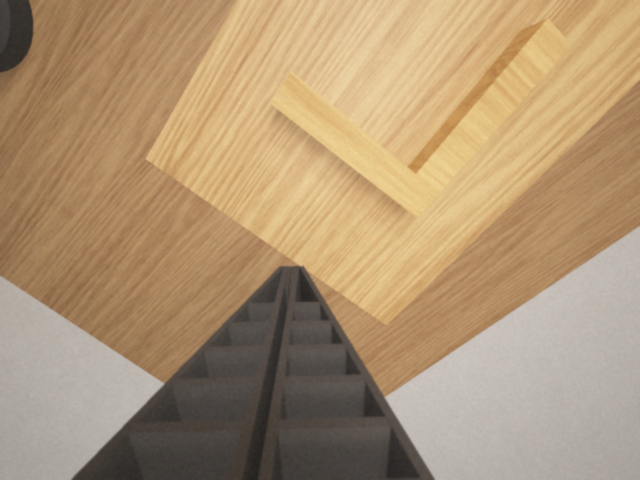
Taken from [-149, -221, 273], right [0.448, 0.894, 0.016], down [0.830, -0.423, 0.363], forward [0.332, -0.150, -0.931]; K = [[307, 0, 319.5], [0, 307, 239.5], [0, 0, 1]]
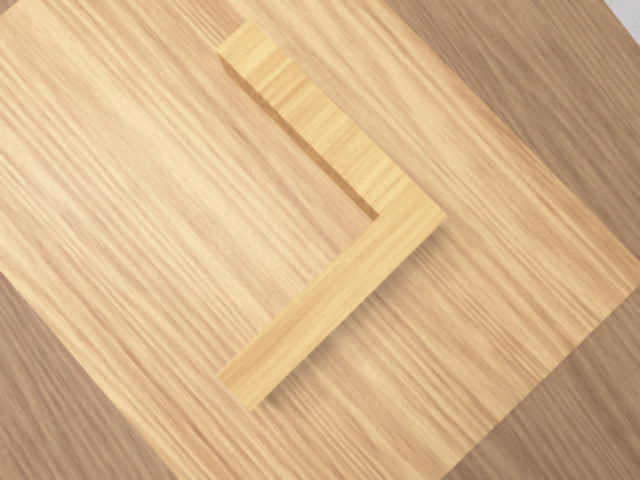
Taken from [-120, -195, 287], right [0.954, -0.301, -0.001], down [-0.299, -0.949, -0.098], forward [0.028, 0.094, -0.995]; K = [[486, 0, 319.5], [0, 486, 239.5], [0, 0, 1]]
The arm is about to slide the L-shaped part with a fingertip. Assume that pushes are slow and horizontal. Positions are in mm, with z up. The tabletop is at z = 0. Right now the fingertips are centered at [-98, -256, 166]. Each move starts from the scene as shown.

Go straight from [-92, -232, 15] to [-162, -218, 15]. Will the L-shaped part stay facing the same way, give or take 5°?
No.

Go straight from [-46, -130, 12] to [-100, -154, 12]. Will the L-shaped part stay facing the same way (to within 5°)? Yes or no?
Yes

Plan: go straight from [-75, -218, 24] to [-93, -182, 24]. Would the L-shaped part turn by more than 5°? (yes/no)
no

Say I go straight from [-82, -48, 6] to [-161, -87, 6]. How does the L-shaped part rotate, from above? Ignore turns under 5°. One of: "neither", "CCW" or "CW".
CCW

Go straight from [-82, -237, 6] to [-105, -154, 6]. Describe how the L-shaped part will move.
It slides along with almost no turn.

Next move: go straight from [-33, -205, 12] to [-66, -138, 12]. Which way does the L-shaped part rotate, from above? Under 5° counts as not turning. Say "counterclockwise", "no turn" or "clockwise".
counterclockwise

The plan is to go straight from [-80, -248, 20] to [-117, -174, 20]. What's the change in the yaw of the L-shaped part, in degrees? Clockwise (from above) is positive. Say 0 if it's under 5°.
12

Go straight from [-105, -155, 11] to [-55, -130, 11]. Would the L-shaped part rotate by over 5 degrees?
No.

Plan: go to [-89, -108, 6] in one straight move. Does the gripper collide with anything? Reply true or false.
true

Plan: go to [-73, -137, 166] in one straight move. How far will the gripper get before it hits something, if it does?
All the way
